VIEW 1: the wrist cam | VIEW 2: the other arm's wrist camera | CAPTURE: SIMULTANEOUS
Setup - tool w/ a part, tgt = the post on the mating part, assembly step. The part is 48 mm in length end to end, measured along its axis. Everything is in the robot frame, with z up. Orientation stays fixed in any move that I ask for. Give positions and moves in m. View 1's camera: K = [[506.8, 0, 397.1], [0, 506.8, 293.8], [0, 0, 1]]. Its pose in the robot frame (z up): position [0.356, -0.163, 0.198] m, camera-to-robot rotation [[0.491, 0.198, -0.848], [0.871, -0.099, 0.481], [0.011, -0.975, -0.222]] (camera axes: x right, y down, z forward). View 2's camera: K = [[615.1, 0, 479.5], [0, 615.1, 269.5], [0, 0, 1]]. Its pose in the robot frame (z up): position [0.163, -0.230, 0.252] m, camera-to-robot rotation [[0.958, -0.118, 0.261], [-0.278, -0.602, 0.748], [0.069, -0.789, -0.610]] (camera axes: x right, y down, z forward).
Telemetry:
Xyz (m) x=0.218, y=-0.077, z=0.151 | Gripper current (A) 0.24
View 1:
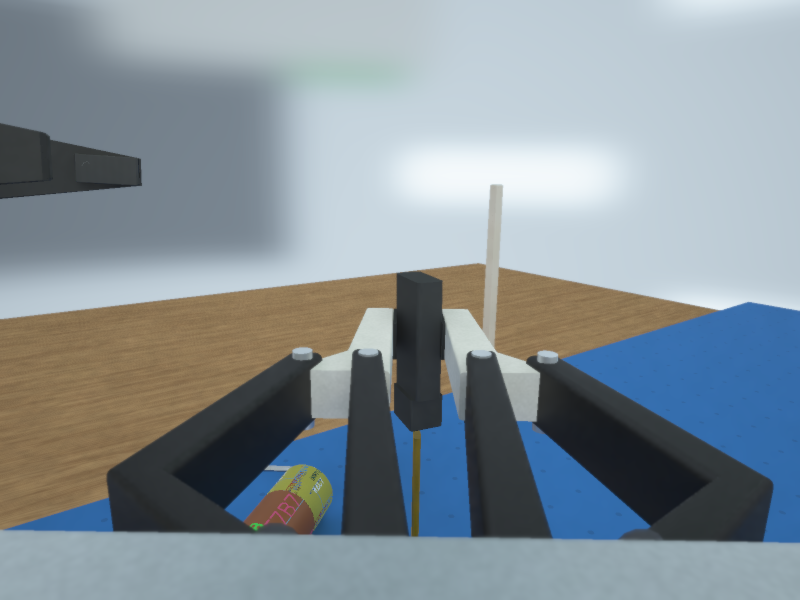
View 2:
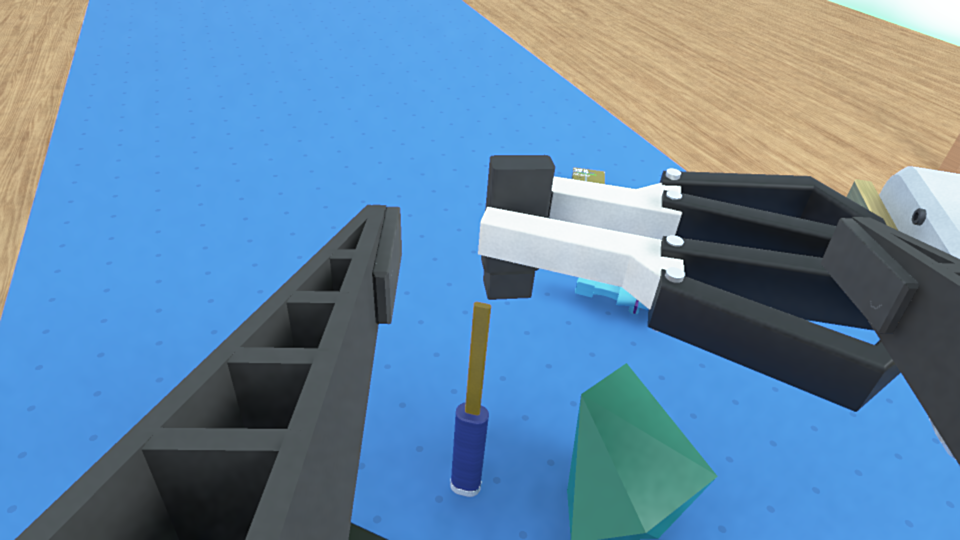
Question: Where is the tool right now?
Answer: x=0.218, y=-0.077, z=0.151
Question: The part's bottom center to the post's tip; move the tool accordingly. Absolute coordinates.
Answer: x=0.211, y=-0.073, z=0.141
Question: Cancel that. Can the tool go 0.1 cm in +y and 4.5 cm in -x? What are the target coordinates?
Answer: x=0.173, y=-0.076, z=0.151
